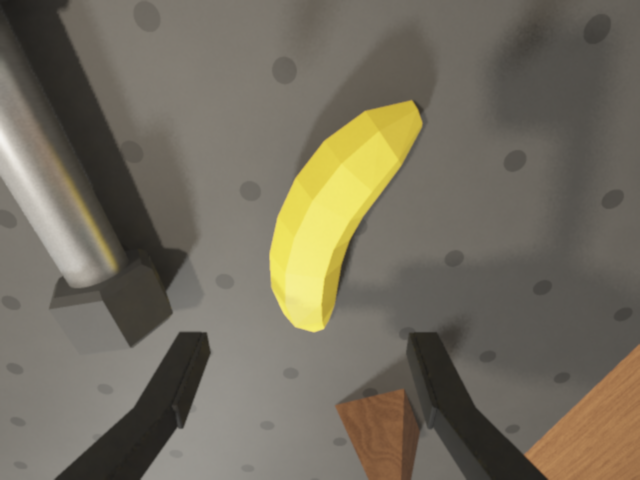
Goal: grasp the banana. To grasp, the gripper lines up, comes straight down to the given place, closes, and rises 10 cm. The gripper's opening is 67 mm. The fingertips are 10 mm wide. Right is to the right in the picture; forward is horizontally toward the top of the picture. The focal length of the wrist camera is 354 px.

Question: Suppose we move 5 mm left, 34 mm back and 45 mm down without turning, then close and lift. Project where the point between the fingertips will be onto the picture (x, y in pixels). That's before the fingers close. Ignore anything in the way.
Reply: (301, 328)

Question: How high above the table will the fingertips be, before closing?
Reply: 14 mm

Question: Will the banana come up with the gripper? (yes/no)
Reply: no

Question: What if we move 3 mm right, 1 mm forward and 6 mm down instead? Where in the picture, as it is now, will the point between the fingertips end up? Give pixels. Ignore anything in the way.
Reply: (316, 328)

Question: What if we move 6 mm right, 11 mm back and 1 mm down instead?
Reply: (325, 363)
